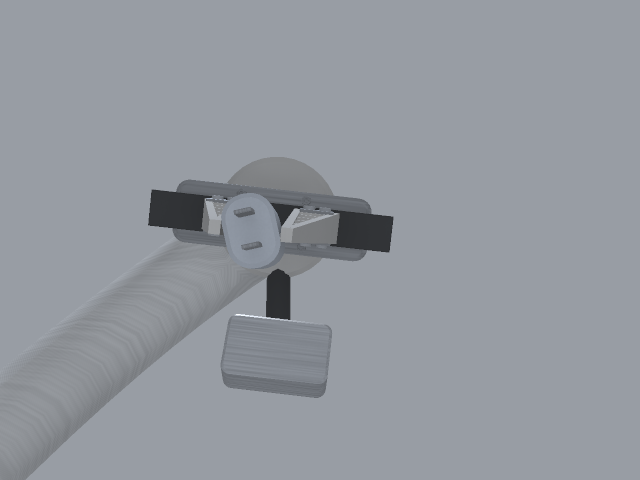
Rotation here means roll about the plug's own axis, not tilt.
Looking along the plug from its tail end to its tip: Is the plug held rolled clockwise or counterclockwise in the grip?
clockwise
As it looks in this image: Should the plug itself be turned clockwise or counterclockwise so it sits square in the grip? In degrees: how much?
19 degrees clockwise
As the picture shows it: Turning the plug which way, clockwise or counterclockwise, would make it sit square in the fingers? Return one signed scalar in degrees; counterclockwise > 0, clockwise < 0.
-19
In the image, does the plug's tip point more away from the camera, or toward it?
toward
